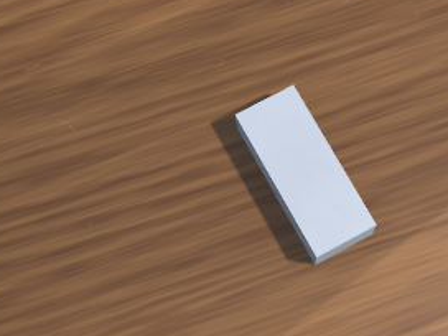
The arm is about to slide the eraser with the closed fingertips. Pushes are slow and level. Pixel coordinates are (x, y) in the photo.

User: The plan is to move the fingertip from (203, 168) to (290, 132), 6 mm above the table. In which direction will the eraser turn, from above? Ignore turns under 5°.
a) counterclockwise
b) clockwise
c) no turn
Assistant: b
